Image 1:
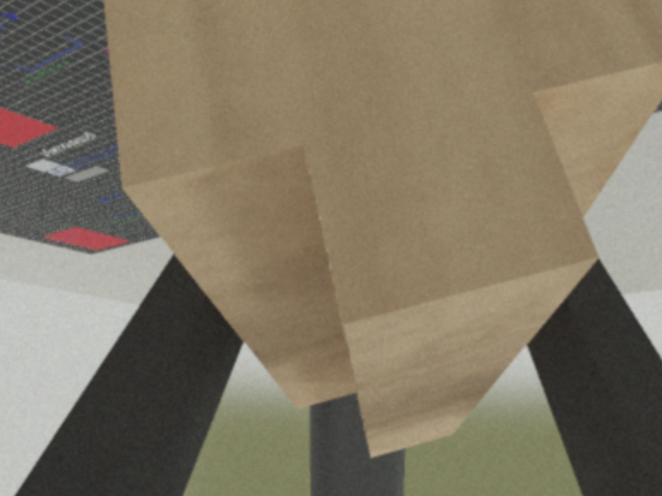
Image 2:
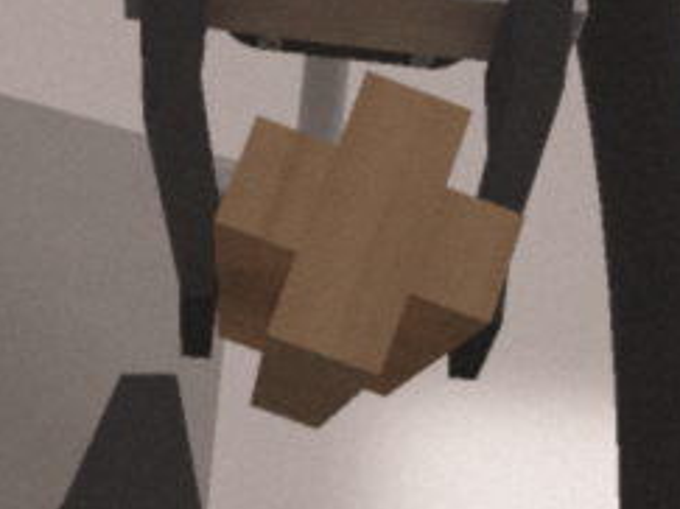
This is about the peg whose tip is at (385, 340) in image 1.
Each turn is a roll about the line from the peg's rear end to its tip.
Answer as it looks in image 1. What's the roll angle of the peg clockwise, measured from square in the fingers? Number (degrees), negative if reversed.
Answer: -15

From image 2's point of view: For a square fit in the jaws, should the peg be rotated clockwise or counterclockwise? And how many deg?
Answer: counterclockwise, 15 degrees
